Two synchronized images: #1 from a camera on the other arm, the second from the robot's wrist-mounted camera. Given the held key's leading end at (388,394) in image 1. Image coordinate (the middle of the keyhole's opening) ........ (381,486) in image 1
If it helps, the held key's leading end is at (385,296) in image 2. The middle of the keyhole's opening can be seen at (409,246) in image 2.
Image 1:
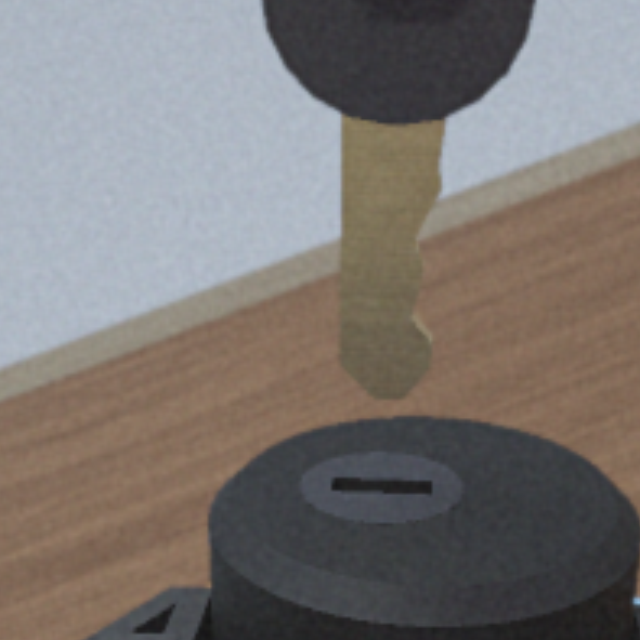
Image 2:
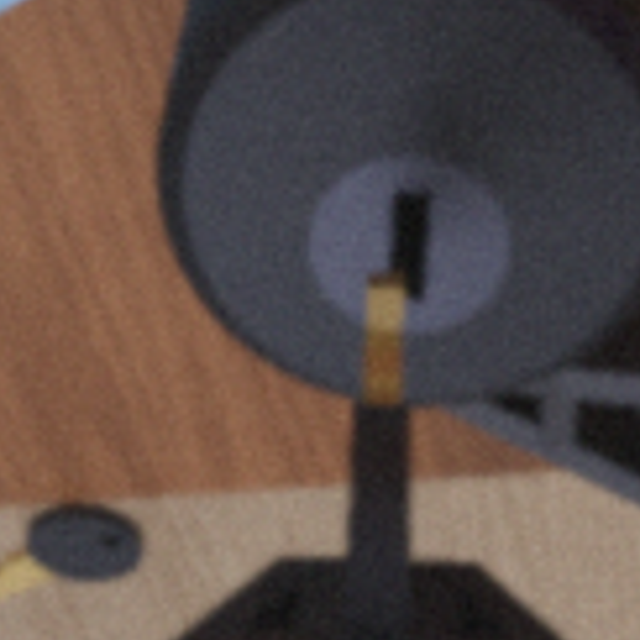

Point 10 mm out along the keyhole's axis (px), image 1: (384,379)
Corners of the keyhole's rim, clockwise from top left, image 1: (333,477), (432,481), (431,495), (330,491)
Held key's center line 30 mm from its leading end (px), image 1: (397,25)
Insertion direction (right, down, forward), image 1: [-0.02, 0.88, 0.47]
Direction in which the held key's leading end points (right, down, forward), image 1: [-0.02, 0.88, 0.47]
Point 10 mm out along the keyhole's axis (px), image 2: (408,316)
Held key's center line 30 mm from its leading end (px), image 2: (378,555)
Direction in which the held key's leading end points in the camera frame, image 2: [0.02, -0.57, 0.82]
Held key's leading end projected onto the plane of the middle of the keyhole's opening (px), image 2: (386,240)
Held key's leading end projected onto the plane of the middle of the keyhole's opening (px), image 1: (386,478)
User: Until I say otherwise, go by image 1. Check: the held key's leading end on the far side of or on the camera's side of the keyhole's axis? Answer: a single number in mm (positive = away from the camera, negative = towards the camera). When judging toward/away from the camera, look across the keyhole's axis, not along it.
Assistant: 1.6
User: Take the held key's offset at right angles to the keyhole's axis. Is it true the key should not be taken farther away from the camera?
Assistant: Yes
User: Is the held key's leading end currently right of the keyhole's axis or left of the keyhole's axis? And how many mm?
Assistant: Right, 0.4 mm
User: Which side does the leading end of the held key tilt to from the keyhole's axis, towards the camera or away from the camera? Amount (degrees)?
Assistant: 0°
